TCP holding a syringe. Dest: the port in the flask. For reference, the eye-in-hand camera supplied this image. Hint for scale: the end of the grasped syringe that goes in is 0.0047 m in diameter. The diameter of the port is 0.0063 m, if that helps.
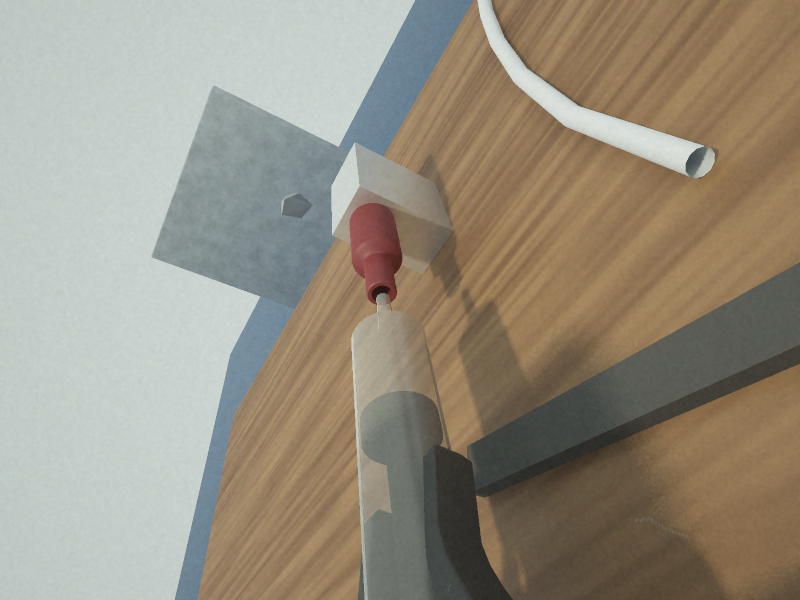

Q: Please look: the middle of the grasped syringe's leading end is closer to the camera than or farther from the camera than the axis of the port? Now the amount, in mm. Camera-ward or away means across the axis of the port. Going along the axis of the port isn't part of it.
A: 3.8 mm closer
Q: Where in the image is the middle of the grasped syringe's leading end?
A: [383, 298]
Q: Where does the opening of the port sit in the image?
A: [381, 294]
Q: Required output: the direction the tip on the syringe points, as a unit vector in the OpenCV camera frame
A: [-0.10, -0.59, 0.80]
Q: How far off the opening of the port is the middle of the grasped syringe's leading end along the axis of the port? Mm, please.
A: 7.4 mm
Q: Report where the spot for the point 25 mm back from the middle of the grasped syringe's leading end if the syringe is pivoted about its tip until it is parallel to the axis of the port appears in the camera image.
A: [391, 357]
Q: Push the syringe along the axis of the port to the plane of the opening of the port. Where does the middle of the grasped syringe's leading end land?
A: [381, 283]
